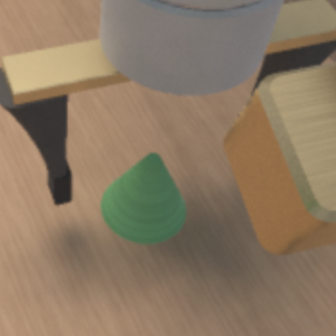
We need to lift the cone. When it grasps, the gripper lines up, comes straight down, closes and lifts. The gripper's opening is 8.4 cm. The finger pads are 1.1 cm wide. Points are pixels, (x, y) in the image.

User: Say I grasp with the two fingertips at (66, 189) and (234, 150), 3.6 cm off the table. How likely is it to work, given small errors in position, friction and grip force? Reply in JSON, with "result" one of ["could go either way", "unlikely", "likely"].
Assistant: {"result": "could go either way"}
